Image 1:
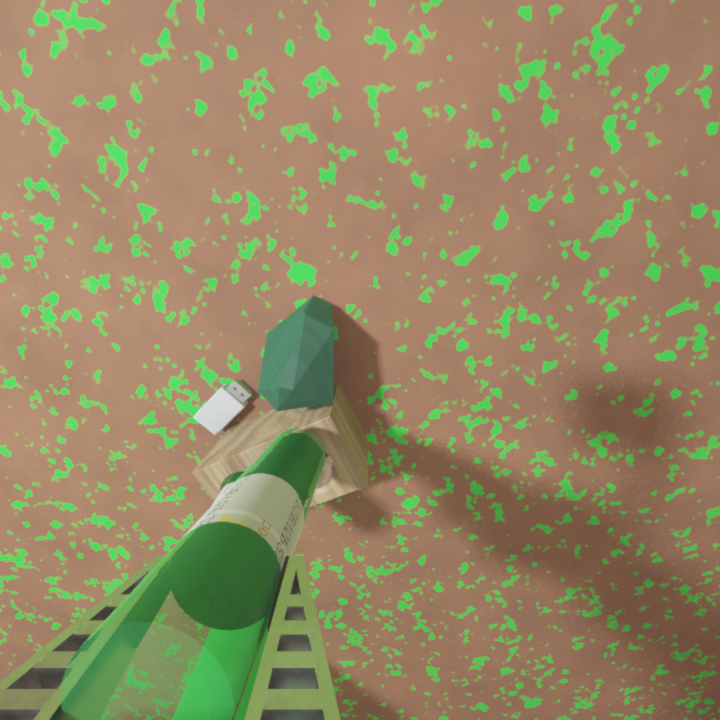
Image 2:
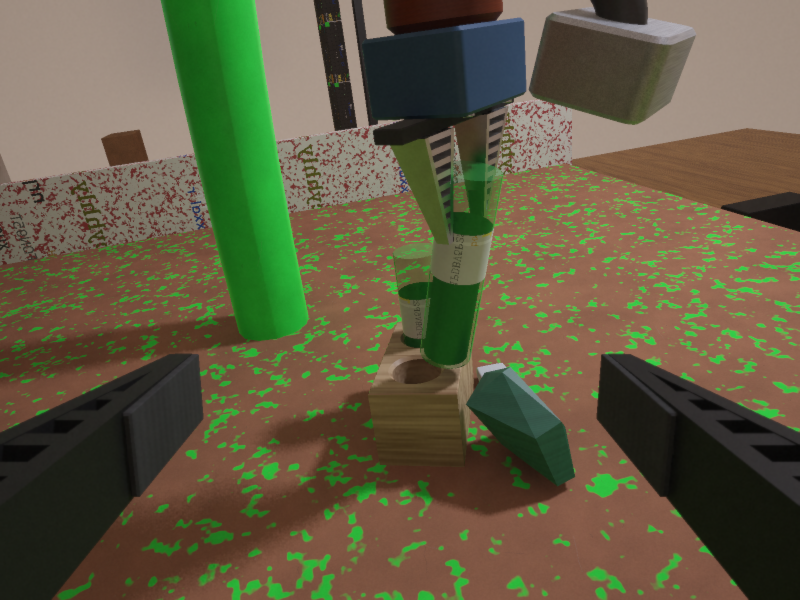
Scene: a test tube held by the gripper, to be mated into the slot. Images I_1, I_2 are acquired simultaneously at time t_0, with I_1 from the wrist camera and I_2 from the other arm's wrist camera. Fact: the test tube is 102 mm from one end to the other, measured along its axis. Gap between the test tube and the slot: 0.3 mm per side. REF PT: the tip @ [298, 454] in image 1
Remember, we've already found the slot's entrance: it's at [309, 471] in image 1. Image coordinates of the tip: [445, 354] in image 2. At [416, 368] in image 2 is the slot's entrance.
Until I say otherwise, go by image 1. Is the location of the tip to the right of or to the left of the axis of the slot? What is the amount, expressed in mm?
left, 7.9 mm
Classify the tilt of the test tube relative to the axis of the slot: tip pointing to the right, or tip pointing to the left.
right
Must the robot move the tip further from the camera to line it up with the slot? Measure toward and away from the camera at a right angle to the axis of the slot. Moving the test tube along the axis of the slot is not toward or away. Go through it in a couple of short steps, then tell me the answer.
Image 1: tip at [298, 454], slot at [309, 471]
Image 2: tip at [445, 354], slot at [416, 368]
Let g be the gap along the axis, d the offset away from image 1's camera, and s the offset to the right in image 1
s ≈ -7.9 mm
In image 1 it looks -6.0 mm out along the axis: 0.63 g + 0.78 d + 0.03 s = -6.0
In image 2 it looks 5.5 mm out along the axis: 0.86 g + 0.42 d - 0.29 s = 5.5
Solving: g = 12.1 mm, d = -17.2 mm
Answer: yes
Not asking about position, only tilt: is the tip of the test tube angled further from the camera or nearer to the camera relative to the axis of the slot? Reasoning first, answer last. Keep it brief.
If it were straight, the test tube would be seen about 37° from end-on
It's seen about 25° from end-on
Its rear end leans 37 - 25 = 12° nearer to the camera, so its tip points further from the camera
Answer: further
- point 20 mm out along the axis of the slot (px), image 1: [301, 498]
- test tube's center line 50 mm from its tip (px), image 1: [262, 513]
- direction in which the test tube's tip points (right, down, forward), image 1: [0.03, -0.07, 1.00]
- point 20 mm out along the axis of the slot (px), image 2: [412, 337]
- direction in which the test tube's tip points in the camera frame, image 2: [-0.08, 0.85, 0.52]
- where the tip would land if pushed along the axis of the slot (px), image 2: [447, 373]
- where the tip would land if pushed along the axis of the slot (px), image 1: [303, 441]
